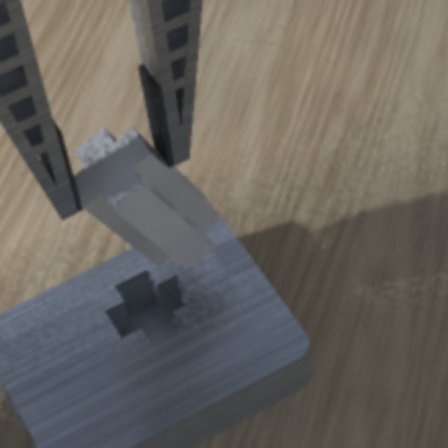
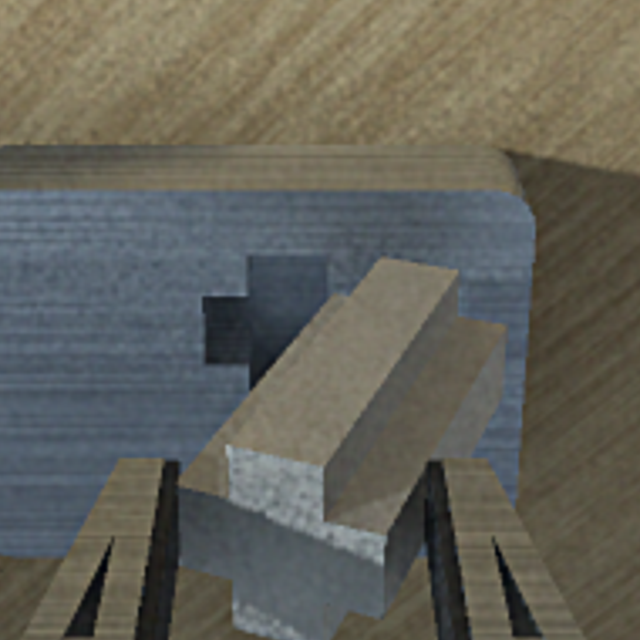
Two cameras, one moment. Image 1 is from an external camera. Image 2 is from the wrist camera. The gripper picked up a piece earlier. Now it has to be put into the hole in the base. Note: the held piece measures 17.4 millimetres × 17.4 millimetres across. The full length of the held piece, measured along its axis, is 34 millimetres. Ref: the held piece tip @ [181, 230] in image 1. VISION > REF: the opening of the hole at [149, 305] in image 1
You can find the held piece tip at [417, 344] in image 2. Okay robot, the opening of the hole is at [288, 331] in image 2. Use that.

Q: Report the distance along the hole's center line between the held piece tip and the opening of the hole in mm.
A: 12.9 mm
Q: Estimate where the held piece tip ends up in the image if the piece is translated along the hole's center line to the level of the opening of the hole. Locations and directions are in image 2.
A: [408, 286]
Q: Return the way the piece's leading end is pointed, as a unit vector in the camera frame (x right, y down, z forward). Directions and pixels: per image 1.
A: [0.40, 0.39, 0.83]
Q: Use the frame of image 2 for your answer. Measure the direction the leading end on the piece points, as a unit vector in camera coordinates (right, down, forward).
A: [0.38, -0.40, 0.84]
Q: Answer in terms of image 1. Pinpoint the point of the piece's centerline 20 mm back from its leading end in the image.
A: [140, 195]
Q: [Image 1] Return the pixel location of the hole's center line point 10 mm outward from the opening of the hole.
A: [143, 280]
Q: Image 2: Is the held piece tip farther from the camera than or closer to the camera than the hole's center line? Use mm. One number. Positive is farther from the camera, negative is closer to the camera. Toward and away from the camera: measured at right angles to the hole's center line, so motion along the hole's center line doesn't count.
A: -4.5
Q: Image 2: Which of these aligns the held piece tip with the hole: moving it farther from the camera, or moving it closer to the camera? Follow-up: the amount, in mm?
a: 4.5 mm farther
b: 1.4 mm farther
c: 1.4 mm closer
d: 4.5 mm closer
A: a
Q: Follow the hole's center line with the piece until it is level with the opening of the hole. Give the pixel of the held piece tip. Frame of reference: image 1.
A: [187, 263]
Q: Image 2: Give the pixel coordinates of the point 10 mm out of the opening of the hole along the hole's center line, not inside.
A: [287, 377]
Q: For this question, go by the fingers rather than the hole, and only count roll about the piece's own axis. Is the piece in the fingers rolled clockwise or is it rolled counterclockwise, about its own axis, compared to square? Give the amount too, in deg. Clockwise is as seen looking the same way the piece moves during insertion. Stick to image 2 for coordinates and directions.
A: 0 deg
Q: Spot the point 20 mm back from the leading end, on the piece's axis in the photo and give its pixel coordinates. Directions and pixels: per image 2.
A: [343, 452]
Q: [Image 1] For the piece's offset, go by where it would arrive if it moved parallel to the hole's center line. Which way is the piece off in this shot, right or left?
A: It's off to the right.
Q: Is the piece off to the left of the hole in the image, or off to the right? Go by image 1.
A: It's off to the right.
